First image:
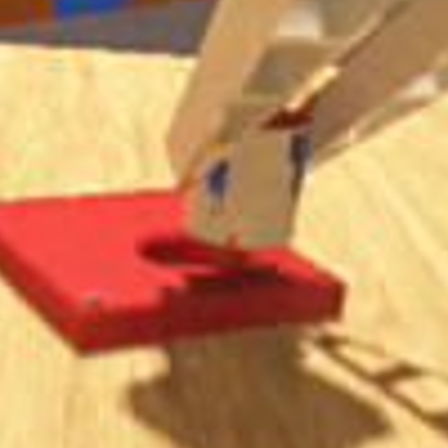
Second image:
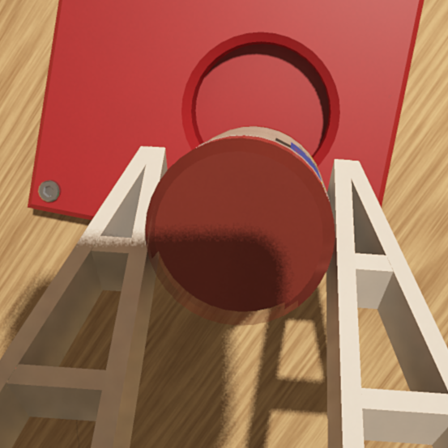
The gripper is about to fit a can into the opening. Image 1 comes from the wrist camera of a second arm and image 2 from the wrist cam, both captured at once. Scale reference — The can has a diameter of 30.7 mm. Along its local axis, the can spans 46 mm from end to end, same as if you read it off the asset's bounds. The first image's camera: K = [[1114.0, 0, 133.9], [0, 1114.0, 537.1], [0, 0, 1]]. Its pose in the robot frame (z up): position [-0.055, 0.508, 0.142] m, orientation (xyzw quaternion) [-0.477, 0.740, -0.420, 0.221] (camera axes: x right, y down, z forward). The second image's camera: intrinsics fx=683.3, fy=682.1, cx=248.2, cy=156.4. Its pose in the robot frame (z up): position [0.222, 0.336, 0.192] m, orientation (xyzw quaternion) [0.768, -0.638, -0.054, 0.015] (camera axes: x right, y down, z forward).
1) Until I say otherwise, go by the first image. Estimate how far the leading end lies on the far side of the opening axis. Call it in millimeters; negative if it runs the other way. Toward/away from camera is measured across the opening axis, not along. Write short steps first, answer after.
Leading end at (235, 253), opening at (195, 250)
Gap along the axis ≈ 5.2 mm
Pushed straight in, it lands at (233, 271)
Its miss has a component of 16.5 px closer to the camera
Scale that way ≈ 1.18 px/mm
Offset = 16.5 / 1.18 = 14.0 mm
=> -14.0

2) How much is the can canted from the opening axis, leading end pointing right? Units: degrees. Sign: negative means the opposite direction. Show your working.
Leading end at (235, 253)
30 mm back along its center line: (249, 142)
If it were straight, that would be at (249, 142)
The difference has a component of 0.0 px left
At about 3.8 px/mm, that's 0.0 / 3.8 = 0.0 mm
Its back end leans asin(0.0 / 30) = 0° that way
=> 0
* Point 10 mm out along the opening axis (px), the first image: (198, 216)
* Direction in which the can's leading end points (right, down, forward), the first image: [-0.07, 0.83, 0.55]
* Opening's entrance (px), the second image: (260, 112)
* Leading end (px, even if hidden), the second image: (254, 193)
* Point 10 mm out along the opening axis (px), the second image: (257, 113)
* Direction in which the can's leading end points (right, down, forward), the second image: [0.06, -0.09, 0.99]
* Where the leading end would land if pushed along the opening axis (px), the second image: (255, 190)

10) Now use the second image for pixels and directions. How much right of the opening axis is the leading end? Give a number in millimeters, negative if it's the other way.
-1.0
